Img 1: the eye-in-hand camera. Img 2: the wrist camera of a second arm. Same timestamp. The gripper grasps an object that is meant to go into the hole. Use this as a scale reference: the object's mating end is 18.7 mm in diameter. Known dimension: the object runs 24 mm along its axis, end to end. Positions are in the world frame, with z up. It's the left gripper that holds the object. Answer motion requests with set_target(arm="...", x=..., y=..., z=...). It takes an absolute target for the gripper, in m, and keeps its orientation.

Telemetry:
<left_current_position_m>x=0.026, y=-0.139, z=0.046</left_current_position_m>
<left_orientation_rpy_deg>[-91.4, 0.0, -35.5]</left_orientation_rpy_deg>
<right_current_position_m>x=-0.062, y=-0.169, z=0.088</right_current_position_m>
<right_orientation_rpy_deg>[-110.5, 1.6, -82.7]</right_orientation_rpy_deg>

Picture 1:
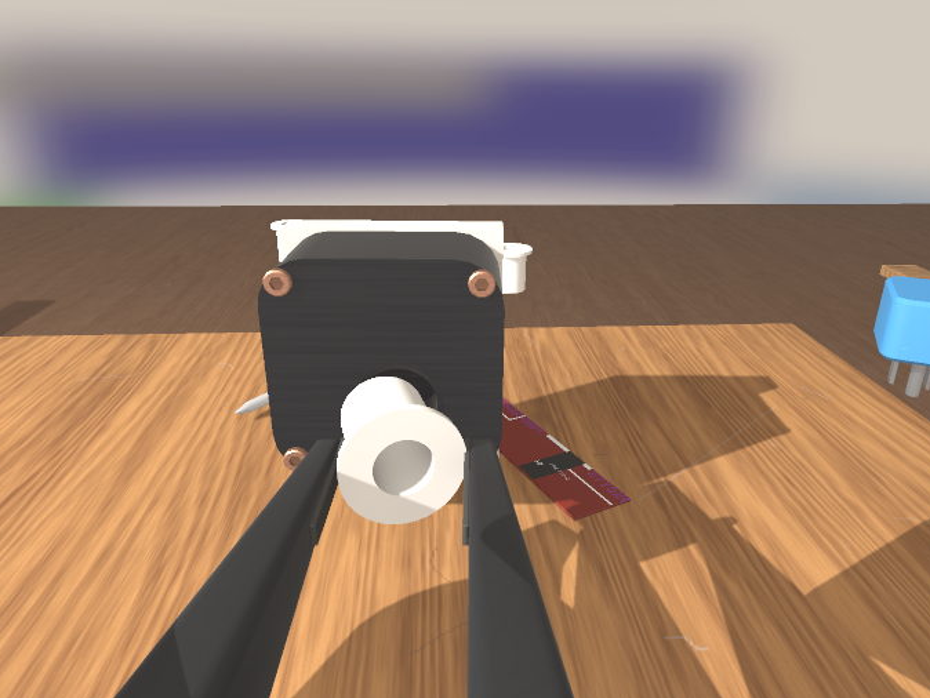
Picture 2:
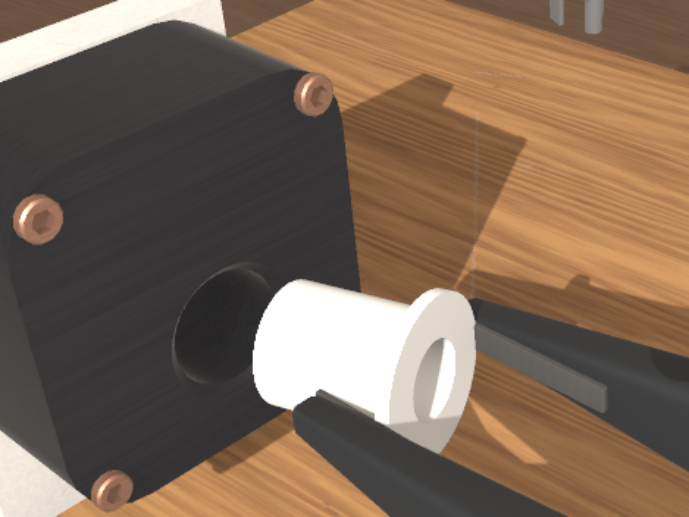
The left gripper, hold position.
set_target(arm="left", x=0.026, y=-0.139, z=0.046)
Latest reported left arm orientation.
[-91.4, 0.0, -35.5]
